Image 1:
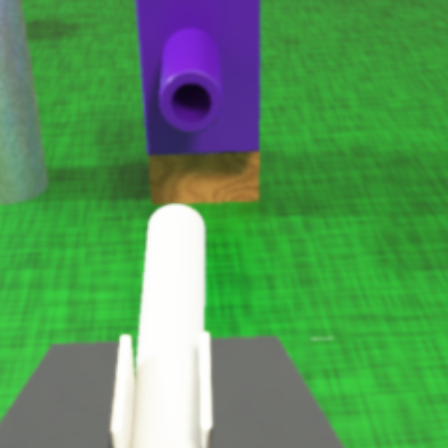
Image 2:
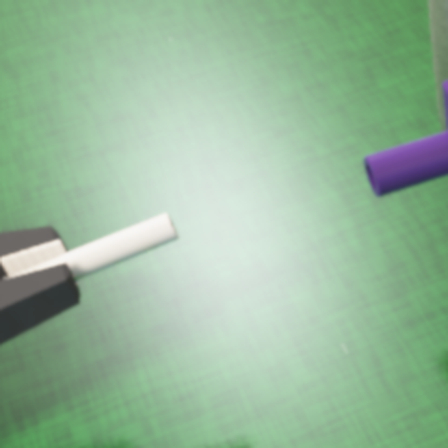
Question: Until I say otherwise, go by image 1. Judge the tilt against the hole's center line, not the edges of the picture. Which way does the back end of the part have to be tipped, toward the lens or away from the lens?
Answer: Toward the lens

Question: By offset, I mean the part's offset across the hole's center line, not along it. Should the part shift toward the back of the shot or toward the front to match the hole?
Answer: Toward the back

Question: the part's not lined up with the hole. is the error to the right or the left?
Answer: to the left

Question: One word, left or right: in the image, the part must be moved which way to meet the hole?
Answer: right
